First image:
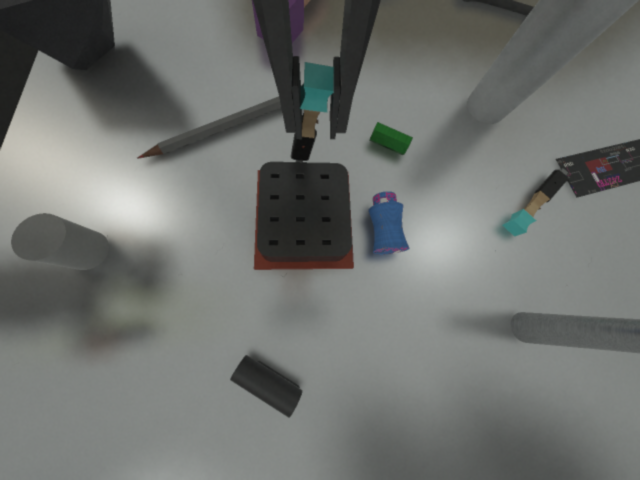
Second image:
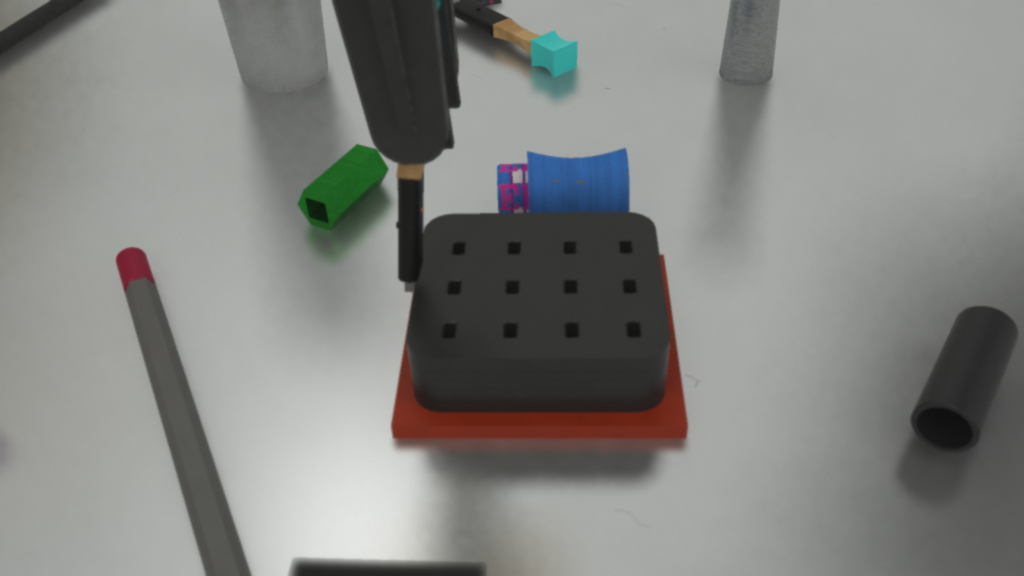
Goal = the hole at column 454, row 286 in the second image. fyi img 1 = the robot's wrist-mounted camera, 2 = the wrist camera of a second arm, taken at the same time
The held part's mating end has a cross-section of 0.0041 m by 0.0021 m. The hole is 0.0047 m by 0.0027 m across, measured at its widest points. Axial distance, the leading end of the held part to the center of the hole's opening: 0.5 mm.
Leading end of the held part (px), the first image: (299, 160)
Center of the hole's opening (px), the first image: (300, 176)
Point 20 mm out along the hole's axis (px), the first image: (300, 155)
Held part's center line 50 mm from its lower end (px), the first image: (313, 101)
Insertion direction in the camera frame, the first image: [-0.08, 0.26, 0.96]
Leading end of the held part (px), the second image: (410, 287)
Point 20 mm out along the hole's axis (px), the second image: (447, 213)
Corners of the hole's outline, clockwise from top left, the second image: (448, 280), (460, 280), (459, 293), (447, 293)
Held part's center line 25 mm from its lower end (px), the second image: (411, 186)
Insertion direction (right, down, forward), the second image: [0.04, 0.76, 0.65]
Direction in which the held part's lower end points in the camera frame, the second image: [-0.06, 0.83, 0.56]
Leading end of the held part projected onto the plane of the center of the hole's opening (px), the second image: (410, 288)
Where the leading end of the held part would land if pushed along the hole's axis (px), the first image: (299, 160)

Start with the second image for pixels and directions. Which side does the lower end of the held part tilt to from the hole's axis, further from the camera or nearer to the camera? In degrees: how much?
Nearer, 5.4 deg

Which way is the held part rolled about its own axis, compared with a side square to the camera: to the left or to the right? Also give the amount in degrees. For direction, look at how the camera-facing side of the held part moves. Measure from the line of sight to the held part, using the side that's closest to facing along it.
Left, 7.9 deg

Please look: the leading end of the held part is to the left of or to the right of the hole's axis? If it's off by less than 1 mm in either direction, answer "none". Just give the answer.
Left

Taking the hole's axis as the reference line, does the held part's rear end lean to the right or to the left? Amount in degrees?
Right, 6.4 deg

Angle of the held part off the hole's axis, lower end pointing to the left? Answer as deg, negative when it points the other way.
6.4

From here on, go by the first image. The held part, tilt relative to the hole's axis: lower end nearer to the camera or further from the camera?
Further
